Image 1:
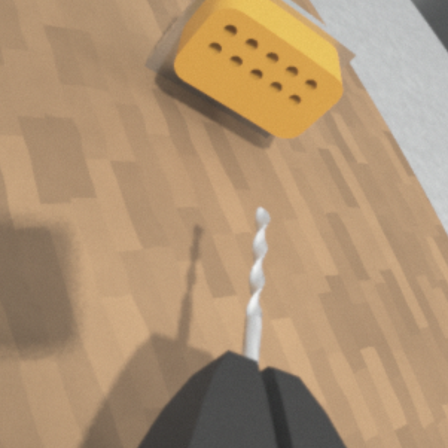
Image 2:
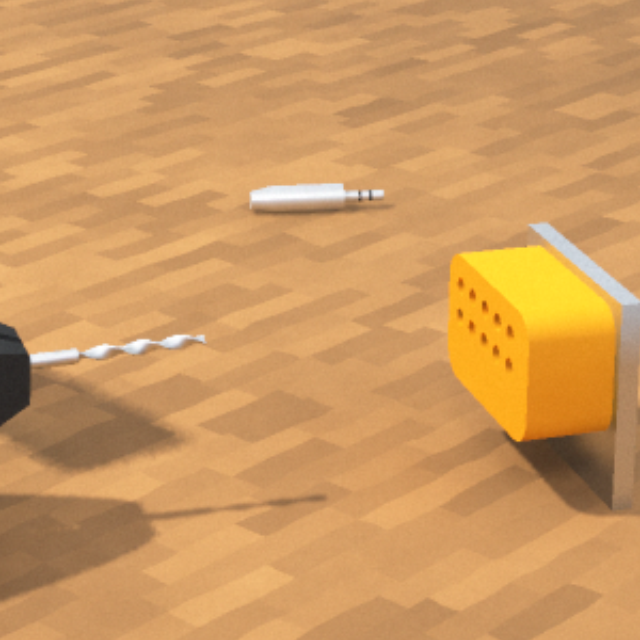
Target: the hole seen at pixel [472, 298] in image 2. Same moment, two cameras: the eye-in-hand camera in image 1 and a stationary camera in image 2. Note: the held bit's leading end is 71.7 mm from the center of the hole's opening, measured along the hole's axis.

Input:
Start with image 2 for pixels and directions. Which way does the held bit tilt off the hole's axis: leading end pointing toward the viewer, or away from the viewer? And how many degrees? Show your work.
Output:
If it were straight, the held bit would be seen about 77° from end-on
It's seen about 79° from end-on
Its back end leans 79 - 77 = 2° away from the viewer, so its leading end points toward the viewer
Answer: toward, 2°
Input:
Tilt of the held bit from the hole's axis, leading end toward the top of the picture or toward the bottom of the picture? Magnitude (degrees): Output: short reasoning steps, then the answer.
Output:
Leading end at (203, 339)
30 mm back along its center line: (80, 355)
If it were straight, that would be at (80, 352)
The difference has a component of 3.2 px toward the bottom of the picture
At about 4.23 px/mm, that's 3.2 / 4.23 = 0.8 mm
Its back end leans asin(0.8 / 30) = 2° that way, so its leading end points toward the top of the picture
Answer: up, 2°
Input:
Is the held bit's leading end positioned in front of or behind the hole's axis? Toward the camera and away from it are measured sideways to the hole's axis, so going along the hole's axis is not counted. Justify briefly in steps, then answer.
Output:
Image 2: leading end at (203, 339), hole at (472, 298)
Image 1: leading end at (263, 211), hole at (251, 44)
Let g be the gap along the axis, d the offset away from image 2's camera, and s the offset downward in image 2
s ≈ 3.1 mm
In image 2 it looks 65.3 mm out along the axis: 0.94 g + 0.34 d = 65.3
In image 1 it looks 5.7 mm across the axis (right is positive): -0.98 d - 0.2 s = 5.7
Solving: g = 71.8 mm, d = -6.4 mm
Answer: in front
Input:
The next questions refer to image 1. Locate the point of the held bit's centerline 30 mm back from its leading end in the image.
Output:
(253, 316)
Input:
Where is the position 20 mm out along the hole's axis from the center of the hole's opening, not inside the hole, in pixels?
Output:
(248, 77)
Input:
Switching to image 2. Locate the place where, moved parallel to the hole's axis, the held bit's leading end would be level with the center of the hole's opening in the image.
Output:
(483, 309)
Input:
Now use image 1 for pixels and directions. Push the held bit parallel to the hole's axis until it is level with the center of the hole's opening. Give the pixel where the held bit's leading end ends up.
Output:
(267, 56)
